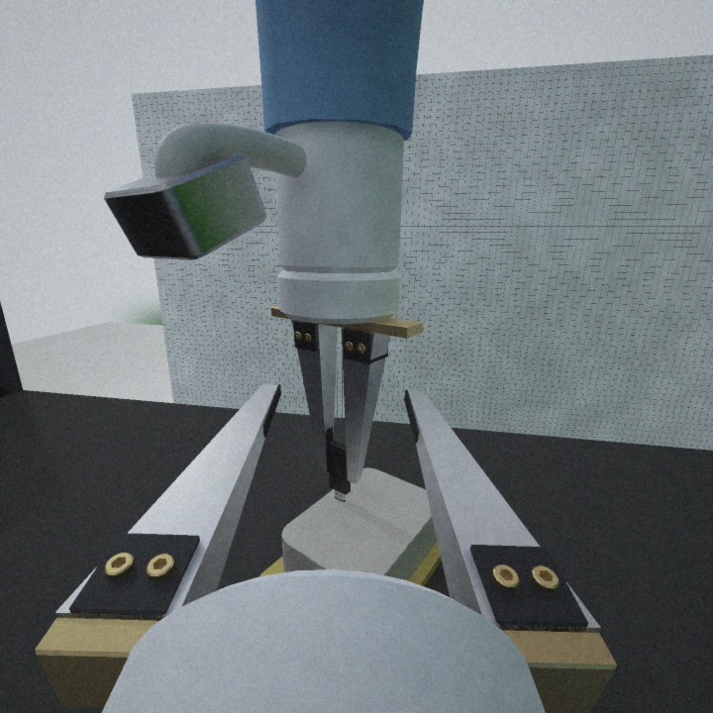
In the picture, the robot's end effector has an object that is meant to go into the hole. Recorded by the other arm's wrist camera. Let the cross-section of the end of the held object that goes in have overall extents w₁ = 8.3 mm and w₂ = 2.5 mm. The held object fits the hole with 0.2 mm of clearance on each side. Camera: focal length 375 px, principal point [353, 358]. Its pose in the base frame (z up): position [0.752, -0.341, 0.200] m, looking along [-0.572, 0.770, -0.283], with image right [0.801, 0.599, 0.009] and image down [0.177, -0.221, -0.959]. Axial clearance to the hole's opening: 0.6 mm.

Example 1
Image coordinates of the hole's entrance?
[339, 498]
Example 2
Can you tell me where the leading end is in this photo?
[339, 498]
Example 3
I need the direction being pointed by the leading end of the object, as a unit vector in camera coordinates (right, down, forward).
[-0.01, 0.96, 0.28]
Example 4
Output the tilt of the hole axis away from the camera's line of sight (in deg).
53
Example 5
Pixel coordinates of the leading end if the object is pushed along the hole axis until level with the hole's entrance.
[339, 498]
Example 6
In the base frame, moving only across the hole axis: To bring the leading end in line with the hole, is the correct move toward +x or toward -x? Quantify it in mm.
0.0 mm
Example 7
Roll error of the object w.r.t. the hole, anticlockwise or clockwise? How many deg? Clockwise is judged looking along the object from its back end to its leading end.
Unclear from this view: somewhere between 14° clockwise and 16° anticlockwise. A closer look or another angle would help.
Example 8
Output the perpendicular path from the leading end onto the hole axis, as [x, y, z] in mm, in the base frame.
[0.0, 0.0, 0.0]
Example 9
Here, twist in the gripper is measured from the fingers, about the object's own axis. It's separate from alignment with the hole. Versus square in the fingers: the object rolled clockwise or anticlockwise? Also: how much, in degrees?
Hard to tell from this view: somewhere between 21° clockwise and 8° anticlockwise. A closer look or another angle would help.
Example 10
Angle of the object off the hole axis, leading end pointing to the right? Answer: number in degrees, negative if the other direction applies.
0
